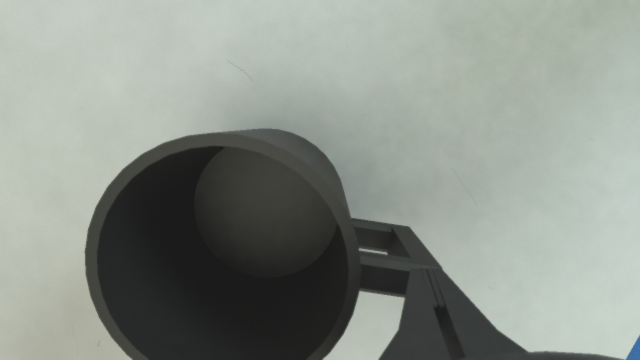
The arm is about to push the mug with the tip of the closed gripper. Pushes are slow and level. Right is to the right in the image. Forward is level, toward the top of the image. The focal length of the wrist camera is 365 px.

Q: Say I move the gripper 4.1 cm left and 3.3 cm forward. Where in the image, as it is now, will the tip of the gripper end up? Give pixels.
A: (287, 177)

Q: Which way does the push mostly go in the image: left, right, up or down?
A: left

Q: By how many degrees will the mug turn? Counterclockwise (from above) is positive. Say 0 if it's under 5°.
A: 31

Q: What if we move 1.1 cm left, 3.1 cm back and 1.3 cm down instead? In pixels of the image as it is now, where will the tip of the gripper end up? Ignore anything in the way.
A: (377, 350)

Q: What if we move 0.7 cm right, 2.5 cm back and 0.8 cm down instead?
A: (435, 341)
